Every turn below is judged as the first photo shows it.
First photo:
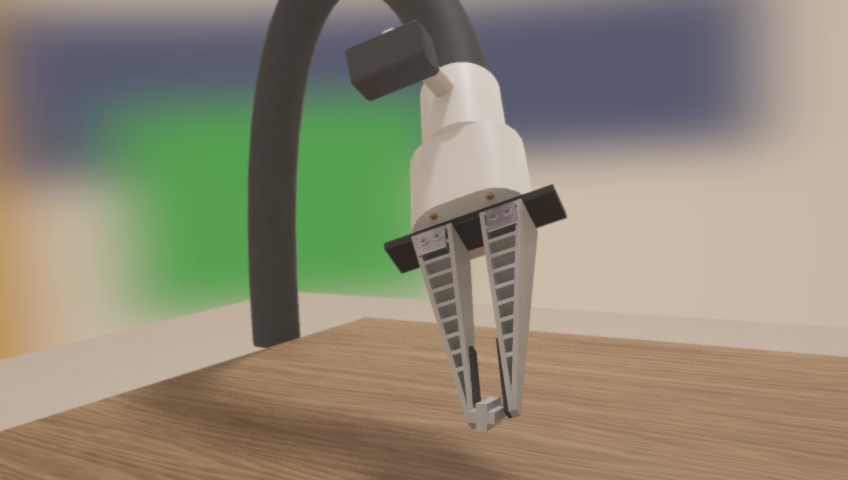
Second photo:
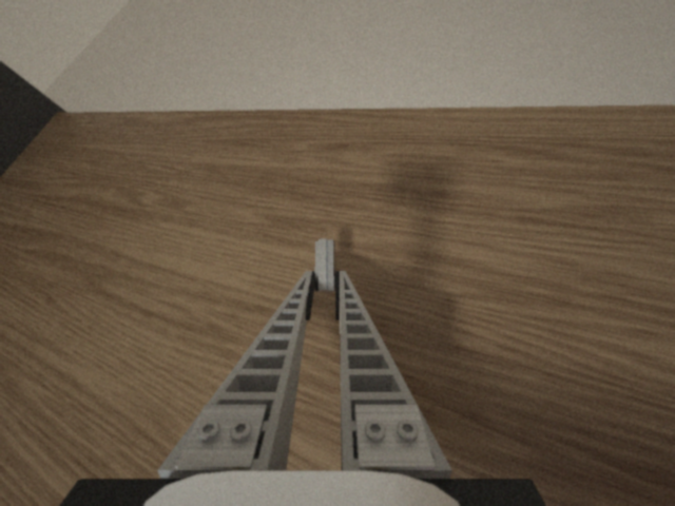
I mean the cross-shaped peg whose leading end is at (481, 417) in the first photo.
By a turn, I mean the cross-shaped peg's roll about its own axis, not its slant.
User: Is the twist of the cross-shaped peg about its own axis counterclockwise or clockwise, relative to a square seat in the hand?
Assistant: clockwise
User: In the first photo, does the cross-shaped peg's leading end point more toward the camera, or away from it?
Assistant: toward
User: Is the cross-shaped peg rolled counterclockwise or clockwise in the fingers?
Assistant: clockwise
